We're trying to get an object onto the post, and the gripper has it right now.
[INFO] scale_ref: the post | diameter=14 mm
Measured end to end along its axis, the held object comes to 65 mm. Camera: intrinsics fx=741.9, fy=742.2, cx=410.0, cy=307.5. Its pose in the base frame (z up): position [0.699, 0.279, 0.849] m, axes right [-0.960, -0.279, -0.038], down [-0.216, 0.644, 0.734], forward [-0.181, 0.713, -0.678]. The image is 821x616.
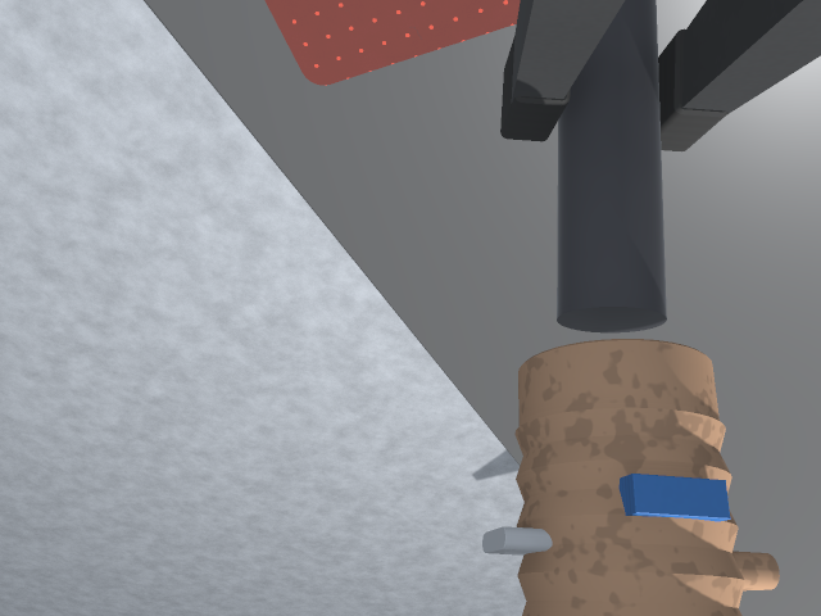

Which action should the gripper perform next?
Tilt the object's rear end 3 degrees left and 7 degrees to the far side, pivoting on its leading end. Move the object 3.1 mm to the far side. Then slide it straight on.
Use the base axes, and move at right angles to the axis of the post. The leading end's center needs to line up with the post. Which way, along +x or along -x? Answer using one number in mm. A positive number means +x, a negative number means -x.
-1.4
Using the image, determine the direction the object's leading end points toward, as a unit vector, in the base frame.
[0.10, -0.33, -0.94]
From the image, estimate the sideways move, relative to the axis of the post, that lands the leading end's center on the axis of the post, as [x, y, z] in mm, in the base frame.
[-1.4, 2.4, -1.4]
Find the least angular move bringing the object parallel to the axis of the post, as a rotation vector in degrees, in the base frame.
[-8, -1, 0]
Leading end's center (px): [612, 370]
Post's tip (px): [610, 320]
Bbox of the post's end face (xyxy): [557, 306, 666, 332]
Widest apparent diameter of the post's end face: 110 px
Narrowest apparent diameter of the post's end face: 26 px
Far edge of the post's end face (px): [611, 332]
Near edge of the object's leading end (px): [611, 338]
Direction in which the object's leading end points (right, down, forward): [0.04, -0.92, 0.38]
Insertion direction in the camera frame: [0.06, -0.96, 0.26]
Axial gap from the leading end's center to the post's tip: 7.2 mm
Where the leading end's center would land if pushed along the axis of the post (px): [611, 314]
